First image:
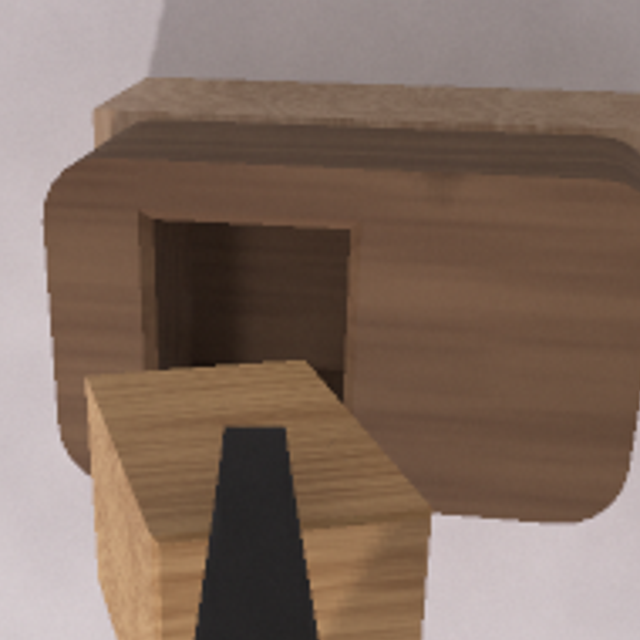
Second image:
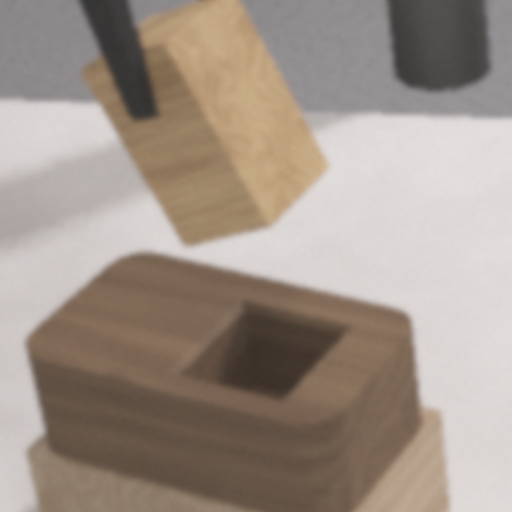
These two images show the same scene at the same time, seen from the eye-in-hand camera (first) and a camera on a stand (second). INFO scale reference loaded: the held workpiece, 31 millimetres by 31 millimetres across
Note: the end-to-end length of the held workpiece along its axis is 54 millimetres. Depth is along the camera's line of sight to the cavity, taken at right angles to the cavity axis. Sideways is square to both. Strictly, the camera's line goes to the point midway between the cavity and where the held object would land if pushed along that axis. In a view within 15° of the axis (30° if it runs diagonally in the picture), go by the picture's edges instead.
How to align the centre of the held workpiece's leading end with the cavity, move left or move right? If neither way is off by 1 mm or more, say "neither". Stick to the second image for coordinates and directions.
left
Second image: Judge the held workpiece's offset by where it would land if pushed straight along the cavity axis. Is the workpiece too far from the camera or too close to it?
Too far from the camera, by 7.4 mm.
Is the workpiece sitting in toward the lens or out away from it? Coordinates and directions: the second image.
out
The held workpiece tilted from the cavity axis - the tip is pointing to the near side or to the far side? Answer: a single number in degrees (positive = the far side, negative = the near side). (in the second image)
-14
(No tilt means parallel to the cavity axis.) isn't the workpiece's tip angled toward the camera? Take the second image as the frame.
yes
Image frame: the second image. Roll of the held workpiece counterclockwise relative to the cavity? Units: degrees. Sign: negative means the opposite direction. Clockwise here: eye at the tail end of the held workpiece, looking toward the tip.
0
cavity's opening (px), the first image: (247, 327)
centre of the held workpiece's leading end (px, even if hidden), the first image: (197, 470)
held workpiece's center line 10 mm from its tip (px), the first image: (211, 497)
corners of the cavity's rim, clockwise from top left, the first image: (149, 222), (348, 232), (340, 427), (156, 413)
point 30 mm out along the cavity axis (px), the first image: (206, 389)
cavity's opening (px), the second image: (261, 348)
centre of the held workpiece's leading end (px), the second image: (259, 208)
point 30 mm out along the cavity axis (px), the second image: (248, 256)
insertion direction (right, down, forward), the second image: [0.02, 0.85, 0.53]
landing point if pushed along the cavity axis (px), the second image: (276, 330)
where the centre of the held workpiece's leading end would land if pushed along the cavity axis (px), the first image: (251, 378)
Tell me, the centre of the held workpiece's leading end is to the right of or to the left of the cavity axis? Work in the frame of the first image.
right
